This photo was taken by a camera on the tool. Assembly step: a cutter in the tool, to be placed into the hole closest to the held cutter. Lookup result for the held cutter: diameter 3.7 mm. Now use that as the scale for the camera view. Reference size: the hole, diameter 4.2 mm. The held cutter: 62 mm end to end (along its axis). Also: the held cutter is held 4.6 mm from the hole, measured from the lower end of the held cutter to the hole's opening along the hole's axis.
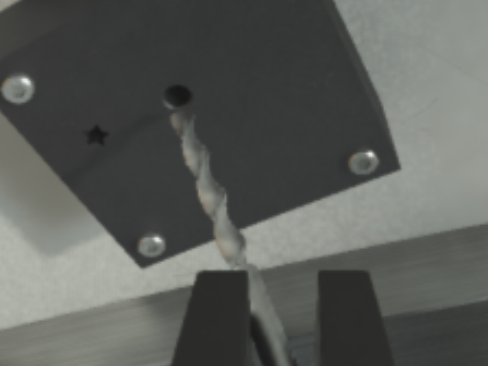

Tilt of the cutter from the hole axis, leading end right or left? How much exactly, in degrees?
left, 13°
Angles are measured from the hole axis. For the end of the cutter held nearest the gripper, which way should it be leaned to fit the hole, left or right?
left
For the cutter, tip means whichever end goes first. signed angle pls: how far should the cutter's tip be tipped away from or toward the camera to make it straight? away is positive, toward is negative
-2°
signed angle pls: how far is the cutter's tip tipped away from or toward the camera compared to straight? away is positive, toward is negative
+2°
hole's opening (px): [177, 97]
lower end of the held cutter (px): [181, 116]
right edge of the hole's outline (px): [190, 97]
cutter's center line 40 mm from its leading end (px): [256, 306]
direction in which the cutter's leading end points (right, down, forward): [-0.31, -0.77, 0.56]
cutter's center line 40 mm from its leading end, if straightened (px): [182, 319]
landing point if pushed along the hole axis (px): [181, 98]
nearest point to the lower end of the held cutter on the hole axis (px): [177, 114]
